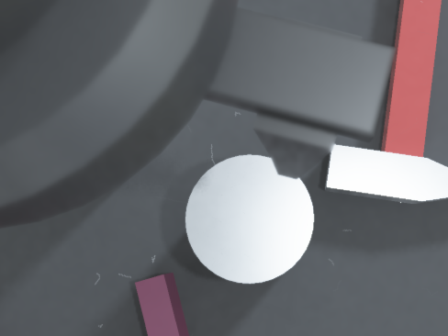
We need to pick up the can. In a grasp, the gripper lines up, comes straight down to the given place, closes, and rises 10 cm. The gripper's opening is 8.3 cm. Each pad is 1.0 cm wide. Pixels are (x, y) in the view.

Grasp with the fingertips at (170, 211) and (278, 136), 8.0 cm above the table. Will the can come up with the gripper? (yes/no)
no
